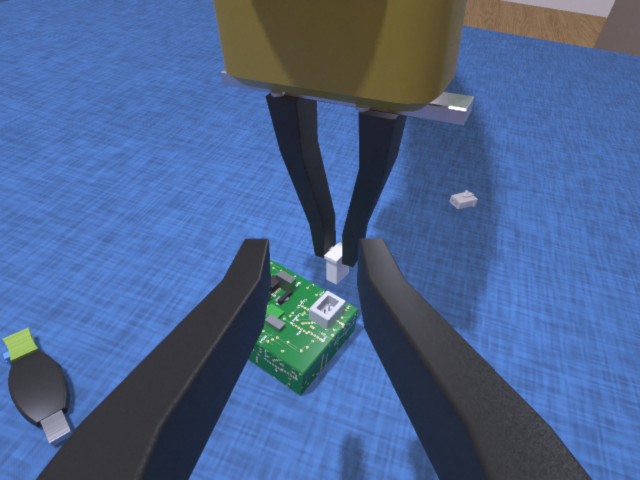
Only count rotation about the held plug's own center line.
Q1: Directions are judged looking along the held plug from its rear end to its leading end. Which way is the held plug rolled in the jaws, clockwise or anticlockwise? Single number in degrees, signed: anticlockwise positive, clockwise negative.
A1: -10

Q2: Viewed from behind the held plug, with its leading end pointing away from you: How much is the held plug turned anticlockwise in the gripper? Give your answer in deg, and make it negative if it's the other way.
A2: -10
